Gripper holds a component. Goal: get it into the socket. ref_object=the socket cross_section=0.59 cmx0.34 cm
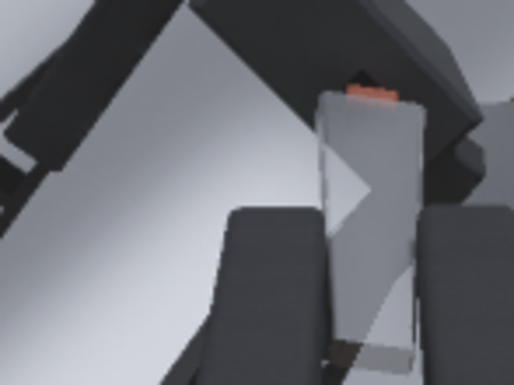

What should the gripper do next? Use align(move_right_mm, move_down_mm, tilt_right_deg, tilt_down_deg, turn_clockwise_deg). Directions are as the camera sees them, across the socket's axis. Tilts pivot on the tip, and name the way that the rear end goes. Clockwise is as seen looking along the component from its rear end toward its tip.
align(0.0, 0.1, 2, -7, 38)
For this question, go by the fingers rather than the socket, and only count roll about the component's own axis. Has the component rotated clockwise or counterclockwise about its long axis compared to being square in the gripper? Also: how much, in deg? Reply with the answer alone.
clockwise, 9°
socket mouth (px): (369, 97)
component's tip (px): (370, 100)
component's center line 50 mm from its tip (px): (371, 284)
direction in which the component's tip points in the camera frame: [0.02, -0.42, 0.91]
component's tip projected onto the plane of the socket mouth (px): (369, 97)
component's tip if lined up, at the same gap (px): (369, 100)
